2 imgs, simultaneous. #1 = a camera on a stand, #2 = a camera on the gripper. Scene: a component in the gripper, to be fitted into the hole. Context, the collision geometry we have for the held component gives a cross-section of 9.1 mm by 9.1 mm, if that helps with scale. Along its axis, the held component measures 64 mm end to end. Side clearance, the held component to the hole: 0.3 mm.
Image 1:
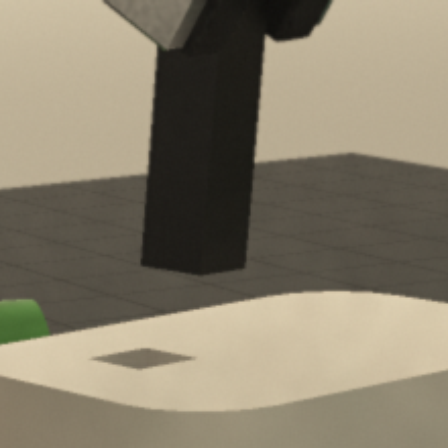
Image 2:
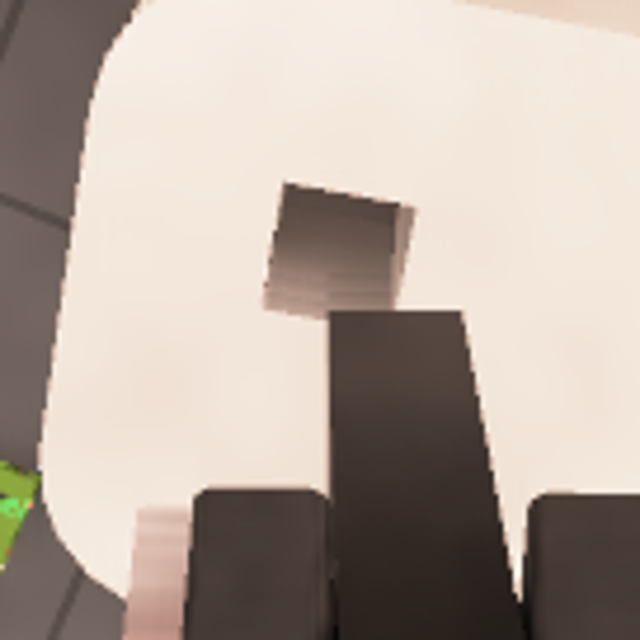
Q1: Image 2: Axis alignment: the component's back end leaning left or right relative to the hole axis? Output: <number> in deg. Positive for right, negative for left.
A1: 3
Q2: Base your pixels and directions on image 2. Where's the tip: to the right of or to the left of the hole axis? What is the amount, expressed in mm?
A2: right, 4.4 mm
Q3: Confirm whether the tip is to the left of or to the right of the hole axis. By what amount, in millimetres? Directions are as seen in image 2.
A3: right, 4.4 mm
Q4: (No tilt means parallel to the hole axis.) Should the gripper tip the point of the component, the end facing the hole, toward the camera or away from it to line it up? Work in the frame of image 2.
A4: Away from it
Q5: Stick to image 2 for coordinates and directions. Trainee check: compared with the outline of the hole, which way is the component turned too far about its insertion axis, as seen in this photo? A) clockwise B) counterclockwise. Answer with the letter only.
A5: B
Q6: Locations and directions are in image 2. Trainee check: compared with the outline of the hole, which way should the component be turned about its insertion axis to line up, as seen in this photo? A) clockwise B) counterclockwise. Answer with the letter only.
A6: A
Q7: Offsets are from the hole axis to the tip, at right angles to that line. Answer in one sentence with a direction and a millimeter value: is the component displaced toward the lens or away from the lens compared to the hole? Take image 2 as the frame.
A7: It is displaced 4.2 mm away from the lens.
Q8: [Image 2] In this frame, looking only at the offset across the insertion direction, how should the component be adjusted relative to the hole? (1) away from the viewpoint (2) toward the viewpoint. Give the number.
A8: 2
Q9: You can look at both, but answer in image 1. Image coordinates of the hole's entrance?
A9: [142, 358]
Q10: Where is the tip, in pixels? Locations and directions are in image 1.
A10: [192, 267]
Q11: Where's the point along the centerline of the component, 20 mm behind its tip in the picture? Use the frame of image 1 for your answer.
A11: [205, 105]
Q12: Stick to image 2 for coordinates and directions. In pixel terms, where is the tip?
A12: [393, 373]
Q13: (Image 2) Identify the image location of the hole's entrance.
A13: [337, 258]
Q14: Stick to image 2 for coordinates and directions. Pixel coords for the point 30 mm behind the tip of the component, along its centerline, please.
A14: [416, 588]
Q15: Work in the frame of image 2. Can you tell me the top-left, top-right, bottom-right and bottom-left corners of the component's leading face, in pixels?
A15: [326, 310], [462, 310], [458, 433], [326, 434]
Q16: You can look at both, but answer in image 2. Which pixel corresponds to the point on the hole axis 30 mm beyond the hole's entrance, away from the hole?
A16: [320, 410]
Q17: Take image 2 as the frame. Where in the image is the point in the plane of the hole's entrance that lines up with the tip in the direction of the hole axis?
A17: [395, 318]
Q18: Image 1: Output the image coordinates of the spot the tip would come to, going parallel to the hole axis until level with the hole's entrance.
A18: [192, 356]
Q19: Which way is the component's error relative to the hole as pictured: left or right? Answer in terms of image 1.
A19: Right
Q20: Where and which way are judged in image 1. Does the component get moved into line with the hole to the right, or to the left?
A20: left
